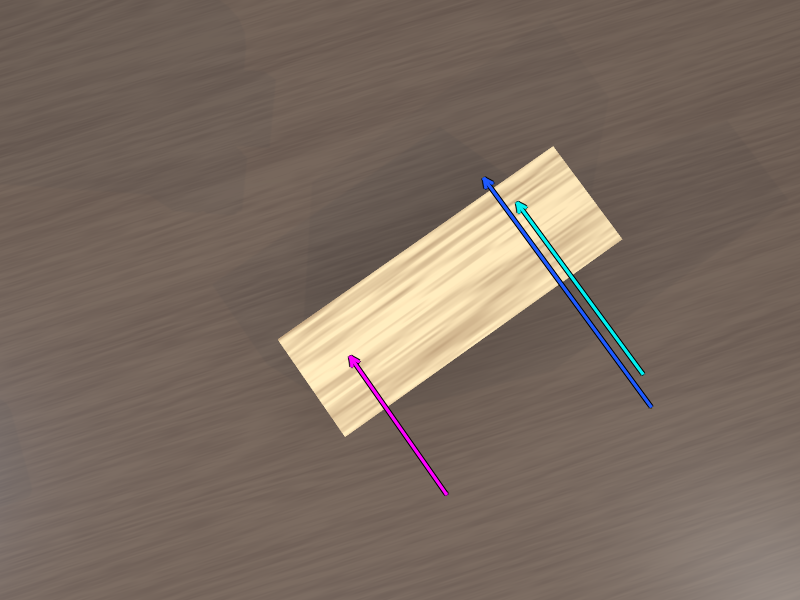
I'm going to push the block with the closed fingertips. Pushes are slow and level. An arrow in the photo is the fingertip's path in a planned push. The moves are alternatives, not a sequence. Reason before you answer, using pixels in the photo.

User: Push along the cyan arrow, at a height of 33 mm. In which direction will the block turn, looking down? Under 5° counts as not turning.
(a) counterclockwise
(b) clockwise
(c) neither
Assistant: Center of mass: [445, 296]
Path: [642, 373] to [517, 203]
Looking along the push, its line passes 30 mm right of the center of mass.
Pushing on the right turns it counterclockwise.
Answer: a

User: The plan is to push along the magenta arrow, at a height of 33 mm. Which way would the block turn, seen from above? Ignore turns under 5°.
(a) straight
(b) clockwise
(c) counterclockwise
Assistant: Center of mass: [445, 296]
Path: [446, 494] to [350, 357]
Looking along the push, its line passes 32 mm left of the center of mass.
Pushing on the left turns it clockwise.
Answer: b
